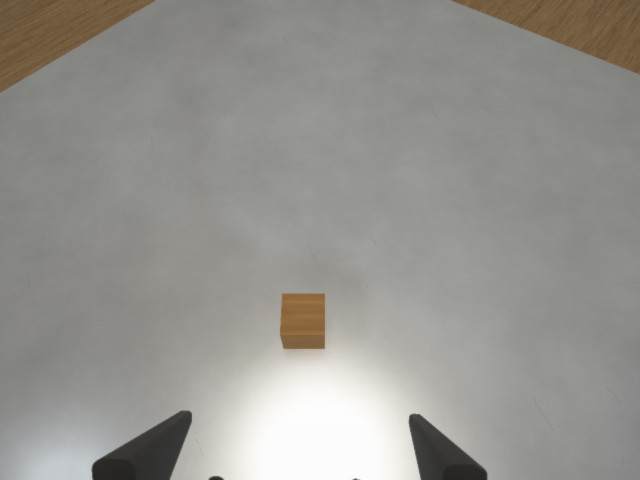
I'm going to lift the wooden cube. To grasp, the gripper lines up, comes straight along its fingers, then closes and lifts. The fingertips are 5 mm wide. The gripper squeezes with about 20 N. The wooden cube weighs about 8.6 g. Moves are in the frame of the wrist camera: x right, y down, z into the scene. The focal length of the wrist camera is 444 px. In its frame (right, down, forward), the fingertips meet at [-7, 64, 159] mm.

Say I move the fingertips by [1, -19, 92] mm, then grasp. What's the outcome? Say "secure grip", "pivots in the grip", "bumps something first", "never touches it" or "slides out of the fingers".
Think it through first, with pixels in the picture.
Open fingertips: [240, 318] and [377, 319]
Their height above the table: 17 mm
Way in: clear.
The fingers overlap it by 12 mm from their tips.
Width at the pads: 23 mm
Once gripped, the pads press on it head-on.
Weight: about 8.6 g
Center of mass: [303, 321]
The pads can hold that.
Answer: secure grip
